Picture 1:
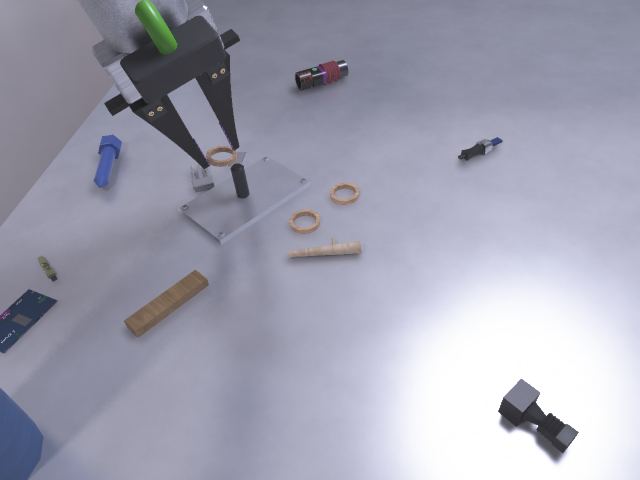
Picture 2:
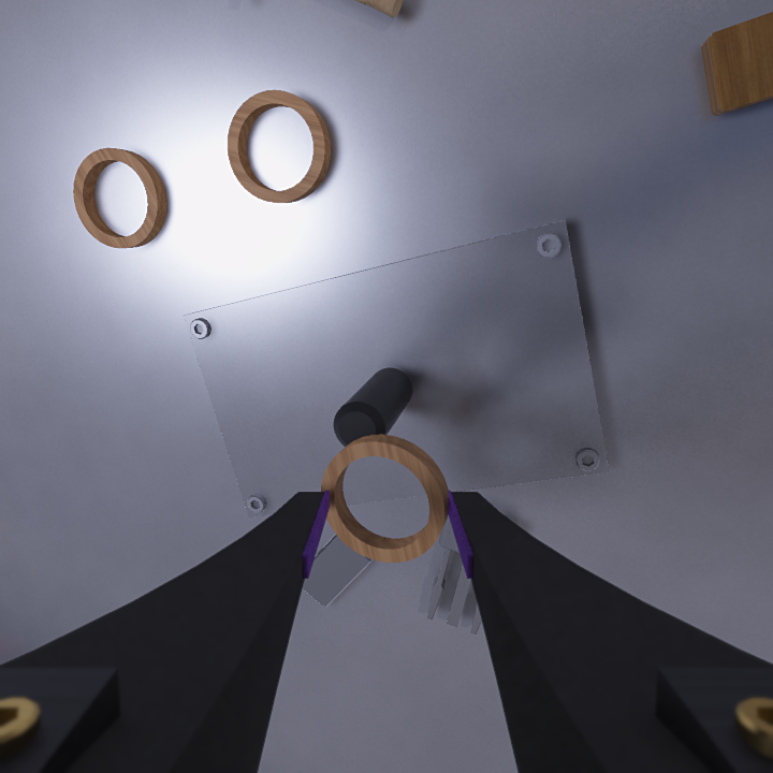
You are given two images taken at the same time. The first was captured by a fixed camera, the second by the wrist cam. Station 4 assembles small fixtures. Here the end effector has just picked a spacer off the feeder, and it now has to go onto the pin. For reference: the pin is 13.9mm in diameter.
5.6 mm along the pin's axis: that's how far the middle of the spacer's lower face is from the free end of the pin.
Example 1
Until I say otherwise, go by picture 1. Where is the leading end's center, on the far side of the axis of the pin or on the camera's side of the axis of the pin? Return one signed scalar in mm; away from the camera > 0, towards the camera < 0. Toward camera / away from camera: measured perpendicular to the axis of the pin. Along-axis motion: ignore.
11.0

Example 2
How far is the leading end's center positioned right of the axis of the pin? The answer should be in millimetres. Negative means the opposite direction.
-12.7

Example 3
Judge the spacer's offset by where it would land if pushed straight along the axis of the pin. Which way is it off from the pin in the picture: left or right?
Left
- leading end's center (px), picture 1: [222, 158]
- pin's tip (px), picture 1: [236, 166]
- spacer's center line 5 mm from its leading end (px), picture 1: [221, 154]
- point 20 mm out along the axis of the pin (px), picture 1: [232, 149]
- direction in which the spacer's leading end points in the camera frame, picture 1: [-0.01, 0.74, 0.67]
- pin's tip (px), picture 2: [357, 430]
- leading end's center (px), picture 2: [387, 494]
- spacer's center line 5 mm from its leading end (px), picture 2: [381, 502]
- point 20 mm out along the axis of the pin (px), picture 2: [331, 461]
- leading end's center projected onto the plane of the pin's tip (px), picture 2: [393, 484]
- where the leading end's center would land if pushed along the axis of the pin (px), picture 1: [223, 162]
